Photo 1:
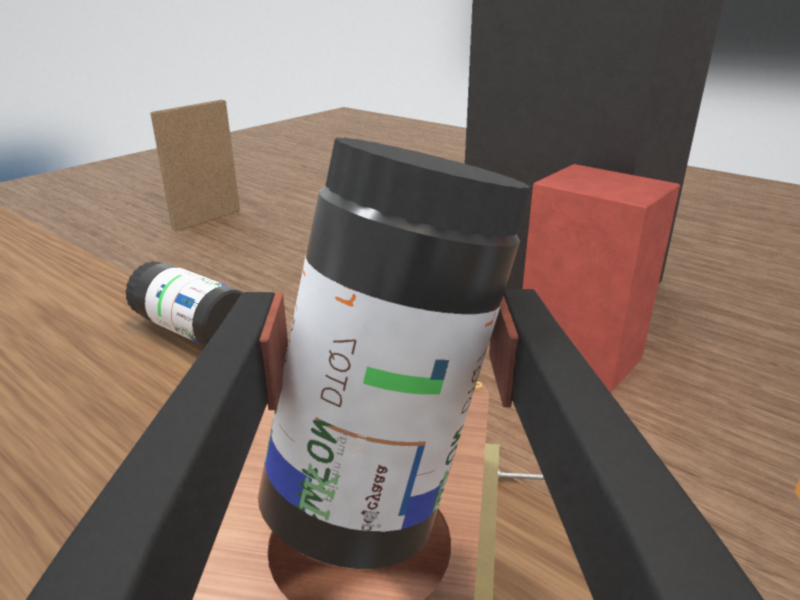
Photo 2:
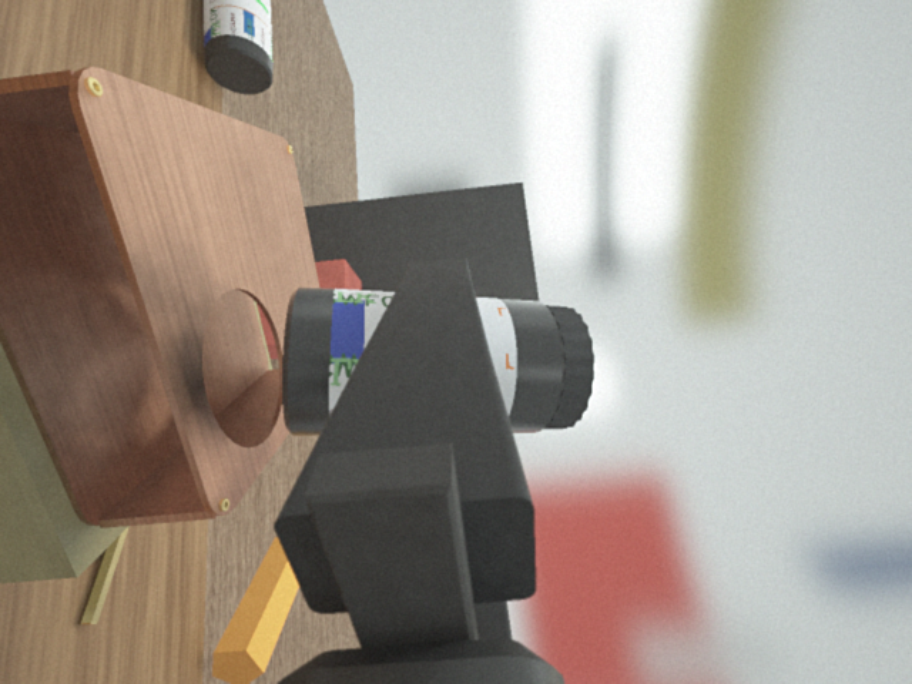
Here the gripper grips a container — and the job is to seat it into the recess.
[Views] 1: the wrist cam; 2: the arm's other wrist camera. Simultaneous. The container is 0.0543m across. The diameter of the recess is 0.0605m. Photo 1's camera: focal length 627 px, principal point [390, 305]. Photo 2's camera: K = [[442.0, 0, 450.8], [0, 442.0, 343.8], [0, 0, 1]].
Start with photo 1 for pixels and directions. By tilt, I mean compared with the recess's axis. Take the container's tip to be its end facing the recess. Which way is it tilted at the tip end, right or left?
left
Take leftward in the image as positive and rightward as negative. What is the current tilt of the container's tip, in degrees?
15°
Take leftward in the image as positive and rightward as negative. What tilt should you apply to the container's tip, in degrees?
-15°
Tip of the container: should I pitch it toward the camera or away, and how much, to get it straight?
Away, 9°
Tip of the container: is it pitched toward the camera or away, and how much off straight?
Toward, 9°
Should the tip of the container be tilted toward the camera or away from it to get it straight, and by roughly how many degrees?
Away from the camera, 9°
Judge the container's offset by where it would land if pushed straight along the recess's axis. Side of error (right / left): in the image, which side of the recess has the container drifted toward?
Left
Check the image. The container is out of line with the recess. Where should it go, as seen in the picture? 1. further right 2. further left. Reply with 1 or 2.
1
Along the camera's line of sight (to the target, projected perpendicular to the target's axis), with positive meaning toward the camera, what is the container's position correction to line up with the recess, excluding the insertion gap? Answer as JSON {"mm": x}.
{"mm": -5}
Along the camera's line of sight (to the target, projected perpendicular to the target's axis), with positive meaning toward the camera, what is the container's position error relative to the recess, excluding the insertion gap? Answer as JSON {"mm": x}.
{"mm": 5}
